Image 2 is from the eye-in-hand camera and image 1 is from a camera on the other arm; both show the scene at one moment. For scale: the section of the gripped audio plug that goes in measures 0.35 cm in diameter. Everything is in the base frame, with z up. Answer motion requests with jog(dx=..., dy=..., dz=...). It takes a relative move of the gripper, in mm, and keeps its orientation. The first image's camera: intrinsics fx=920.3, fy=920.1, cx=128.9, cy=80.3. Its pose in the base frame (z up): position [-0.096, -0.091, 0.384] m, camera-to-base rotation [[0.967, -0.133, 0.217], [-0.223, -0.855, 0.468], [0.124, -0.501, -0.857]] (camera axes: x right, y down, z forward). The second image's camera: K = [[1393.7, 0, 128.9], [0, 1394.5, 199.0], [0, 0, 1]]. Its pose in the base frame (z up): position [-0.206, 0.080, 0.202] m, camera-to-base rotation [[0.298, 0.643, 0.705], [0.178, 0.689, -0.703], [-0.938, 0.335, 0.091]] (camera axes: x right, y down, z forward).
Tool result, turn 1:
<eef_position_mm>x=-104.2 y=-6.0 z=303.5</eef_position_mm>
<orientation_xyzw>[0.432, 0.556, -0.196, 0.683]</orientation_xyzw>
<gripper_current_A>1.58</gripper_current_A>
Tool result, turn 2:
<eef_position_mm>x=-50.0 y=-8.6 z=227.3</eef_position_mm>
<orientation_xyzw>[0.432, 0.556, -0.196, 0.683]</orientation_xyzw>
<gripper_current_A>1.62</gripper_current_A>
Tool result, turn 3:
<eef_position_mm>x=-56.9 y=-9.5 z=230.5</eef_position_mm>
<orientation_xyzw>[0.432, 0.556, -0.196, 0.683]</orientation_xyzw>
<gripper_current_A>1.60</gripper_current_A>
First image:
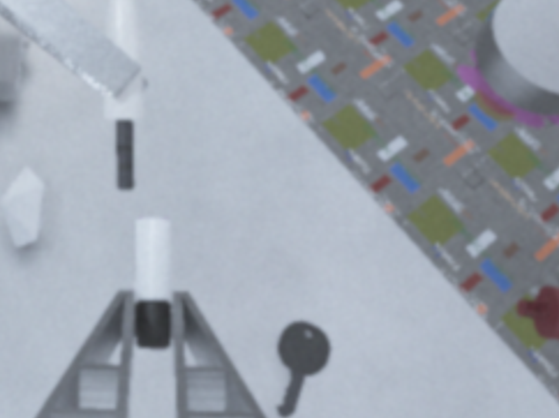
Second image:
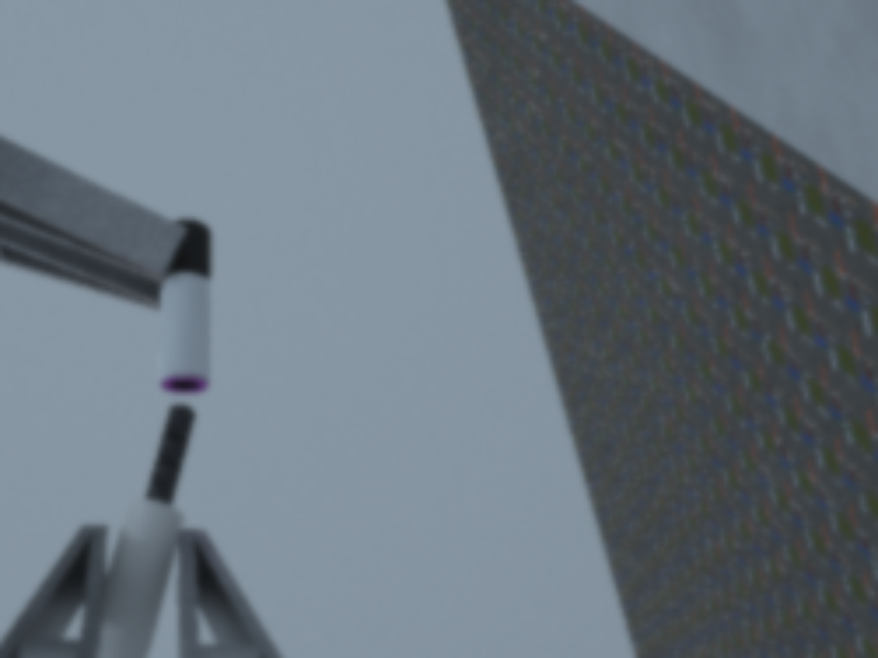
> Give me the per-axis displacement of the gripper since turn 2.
x=-6.9 y=-0.9 z=3.2

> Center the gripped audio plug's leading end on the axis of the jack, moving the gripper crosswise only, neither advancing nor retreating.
jog(dx=5.3, dy=-1.5, dz=1.2)
